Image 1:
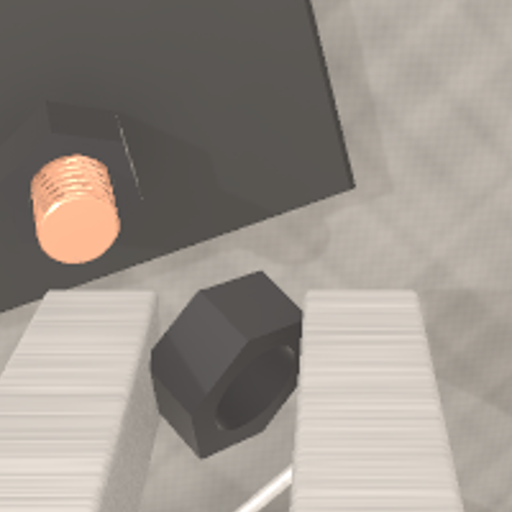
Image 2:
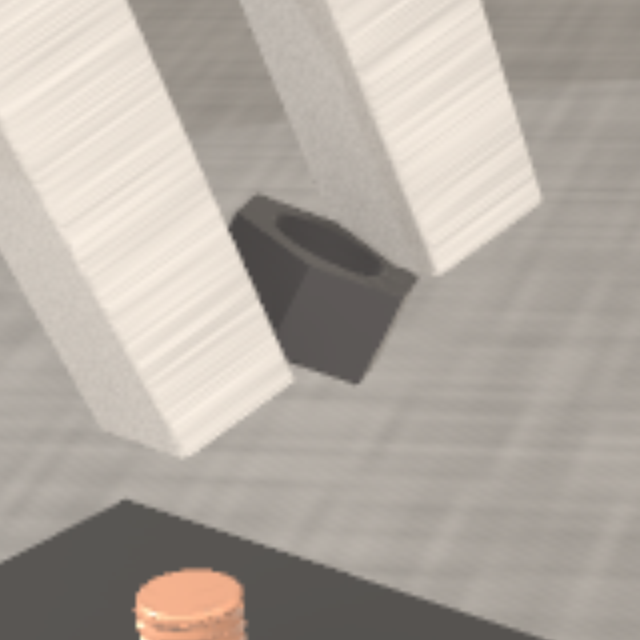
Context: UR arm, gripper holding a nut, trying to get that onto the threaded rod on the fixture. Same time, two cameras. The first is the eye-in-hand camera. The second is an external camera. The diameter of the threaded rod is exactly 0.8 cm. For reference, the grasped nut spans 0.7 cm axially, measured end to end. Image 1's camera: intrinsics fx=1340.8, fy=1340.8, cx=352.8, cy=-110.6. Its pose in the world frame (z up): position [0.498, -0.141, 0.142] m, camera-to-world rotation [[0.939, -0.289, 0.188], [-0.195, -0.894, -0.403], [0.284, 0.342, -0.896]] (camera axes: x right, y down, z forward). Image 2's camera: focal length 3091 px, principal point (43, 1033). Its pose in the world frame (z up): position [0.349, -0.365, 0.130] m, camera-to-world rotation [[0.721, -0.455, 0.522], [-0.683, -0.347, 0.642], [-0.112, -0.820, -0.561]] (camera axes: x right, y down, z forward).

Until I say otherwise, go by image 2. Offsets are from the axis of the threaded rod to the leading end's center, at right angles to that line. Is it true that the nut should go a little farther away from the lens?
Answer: No
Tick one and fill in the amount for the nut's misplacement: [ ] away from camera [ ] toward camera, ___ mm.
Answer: Away from camera, 4 mm
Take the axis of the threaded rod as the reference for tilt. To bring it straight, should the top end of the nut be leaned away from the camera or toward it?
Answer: Lean it 4 degrees toward the camera.
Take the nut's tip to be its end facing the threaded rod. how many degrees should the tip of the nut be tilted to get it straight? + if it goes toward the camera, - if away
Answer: -4°
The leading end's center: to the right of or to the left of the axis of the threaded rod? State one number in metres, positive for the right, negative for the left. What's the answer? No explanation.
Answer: 0.008
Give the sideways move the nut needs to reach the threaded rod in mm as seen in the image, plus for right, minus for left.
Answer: -8 mm
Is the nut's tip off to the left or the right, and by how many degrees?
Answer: The left, 30°
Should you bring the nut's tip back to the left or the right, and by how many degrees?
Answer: The right, 30°
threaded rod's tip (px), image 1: (78, 231)
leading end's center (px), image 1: (206, 336)
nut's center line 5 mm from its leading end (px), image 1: (242, 374)
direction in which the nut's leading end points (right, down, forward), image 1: [-0.68, -0.46, 0.58]
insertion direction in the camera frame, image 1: [-0.28, -0.34, 0.90]
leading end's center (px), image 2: (285, 333)
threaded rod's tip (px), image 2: (188, 592)
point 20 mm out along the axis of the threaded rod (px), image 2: (163, 329)
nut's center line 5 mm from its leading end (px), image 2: (317, 268)
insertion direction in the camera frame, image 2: [0.11, 0.82, 0.56]
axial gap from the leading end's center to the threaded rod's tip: 0.017 m
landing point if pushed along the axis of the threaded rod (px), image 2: (301, 557)
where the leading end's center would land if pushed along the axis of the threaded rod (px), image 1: (174, 225)
